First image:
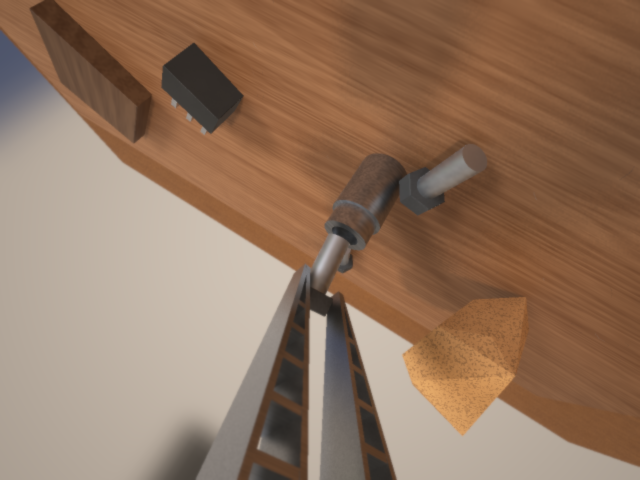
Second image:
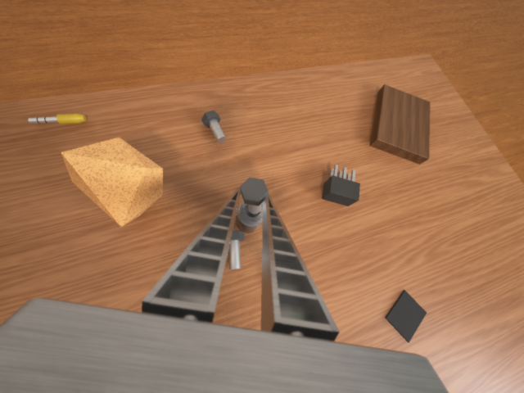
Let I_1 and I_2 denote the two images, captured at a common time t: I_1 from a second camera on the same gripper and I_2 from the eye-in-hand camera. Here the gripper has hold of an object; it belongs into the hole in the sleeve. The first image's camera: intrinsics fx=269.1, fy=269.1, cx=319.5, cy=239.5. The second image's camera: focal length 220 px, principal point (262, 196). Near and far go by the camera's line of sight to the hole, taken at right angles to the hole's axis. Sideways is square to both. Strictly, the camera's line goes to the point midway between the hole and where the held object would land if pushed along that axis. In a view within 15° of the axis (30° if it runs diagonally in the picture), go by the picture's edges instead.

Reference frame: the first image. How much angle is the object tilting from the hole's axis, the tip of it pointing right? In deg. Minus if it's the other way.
-6

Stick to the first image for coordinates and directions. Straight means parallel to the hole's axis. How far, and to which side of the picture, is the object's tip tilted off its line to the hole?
6° to the left

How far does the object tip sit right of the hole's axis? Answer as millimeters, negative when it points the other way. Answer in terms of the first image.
-1.5

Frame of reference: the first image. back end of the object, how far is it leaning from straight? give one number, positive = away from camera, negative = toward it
+9°

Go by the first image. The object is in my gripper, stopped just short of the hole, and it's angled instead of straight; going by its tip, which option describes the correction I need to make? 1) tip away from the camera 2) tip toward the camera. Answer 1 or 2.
1
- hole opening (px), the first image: (344, 236)
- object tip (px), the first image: (338, 239)
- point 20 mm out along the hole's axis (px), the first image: (325, 266)
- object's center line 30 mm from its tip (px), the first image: (313, 291)
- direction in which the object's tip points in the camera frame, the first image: [0.44, -0.87, 0.22]
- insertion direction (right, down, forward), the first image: [0.52, -0.78, 0.36]
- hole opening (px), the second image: (252, 209)
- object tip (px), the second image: (254, 208)
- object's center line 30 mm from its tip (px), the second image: (254, 193)
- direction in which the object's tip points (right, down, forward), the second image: [-0.02, 0.45, 0.89]
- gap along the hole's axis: 3.2 mm
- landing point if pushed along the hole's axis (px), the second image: (254, 209)
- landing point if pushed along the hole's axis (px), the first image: (341, 234)

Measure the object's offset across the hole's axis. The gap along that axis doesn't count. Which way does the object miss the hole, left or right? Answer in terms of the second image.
right

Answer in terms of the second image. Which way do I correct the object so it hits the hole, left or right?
left
